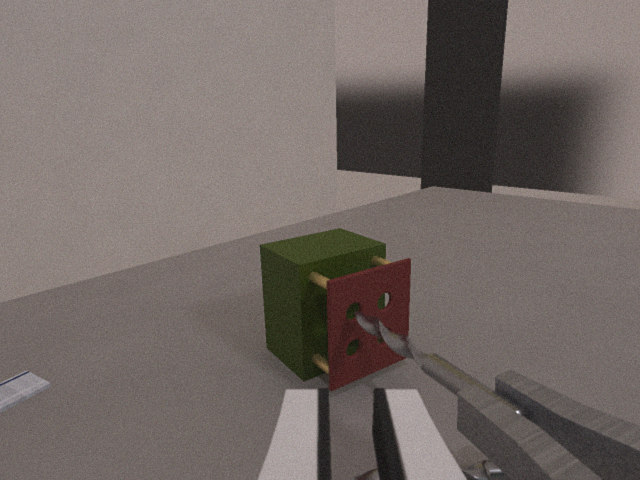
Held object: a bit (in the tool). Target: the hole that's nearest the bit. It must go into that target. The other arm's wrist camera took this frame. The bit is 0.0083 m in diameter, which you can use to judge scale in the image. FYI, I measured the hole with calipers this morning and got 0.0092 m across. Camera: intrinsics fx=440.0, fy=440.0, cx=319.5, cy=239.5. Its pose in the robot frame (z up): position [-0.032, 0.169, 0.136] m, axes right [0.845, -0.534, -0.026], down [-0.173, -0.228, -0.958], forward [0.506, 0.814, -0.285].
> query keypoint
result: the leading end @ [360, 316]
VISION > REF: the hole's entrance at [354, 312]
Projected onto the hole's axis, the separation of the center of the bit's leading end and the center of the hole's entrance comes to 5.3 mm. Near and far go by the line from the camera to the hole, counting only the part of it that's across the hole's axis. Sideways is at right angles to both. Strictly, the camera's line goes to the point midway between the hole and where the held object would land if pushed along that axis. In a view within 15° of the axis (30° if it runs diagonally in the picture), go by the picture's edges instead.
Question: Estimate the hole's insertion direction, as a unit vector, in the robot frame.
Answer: [-0.03, 1.00, 0.00]

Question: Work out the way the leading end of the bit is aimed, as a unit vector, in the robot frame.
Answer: [0.10, 0.99, -0.04]

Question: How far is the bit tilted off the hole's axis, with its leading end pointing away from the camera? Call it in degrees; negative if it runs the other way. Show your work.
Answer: If it were straight, the bit would be seen about 46° from end-on
It's seen about 39° from end-on
Its back end leans 46 - 39 = 7° towards the camera, so its leading end points away from the camera
=> 7

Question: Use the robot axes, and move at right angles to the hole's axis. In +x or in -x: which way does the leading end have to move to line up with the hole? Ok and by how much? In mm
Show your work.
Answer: Move down in the image ≈ -0.2 mm, along [-0.62, -0.02, -0.78]
Move away from the camera ≈ 0.7 mm, along [0.78, 0.02, -0.62]
x: -0.2 × -0.62 + 0.7 × 0.78 = 0.7 mm
=> +x, 0.7 mm

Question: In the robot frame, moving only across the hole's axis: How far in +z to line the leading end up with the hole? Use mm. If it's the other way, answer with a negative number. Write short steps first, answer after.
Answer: Move down in the image ≈ -0.2 mm, along [-0.62, -0.02, -0.78]
Move away from the camera ≈ 0.7 mm, along [0.78, 0.02, -0.62]
z: -0.2 × -0.78 + 0.7 × -0.62 = -0.3 mm
=> -0.3

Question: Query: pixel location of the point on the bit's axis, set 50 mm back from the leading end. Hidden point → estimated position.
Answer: [432, 365]

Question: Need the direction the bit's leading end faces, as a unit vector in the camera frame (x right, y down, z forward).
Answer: [-0.44, -0.20, 0.87]

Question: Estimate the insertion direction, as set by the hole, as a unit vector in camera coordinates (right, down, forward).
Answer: [-0.56, -0.22, 0.80]

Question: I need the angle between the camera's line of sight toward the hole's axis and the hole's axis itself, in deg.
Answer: 45°

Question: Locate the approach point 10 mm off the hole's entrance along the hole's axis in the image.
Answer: [368, 320]

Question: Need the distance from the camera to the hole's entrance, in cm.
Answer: 21.1 cm

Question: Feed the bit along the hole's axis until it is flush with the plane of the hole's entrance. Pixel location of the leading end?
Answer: [353, 312]
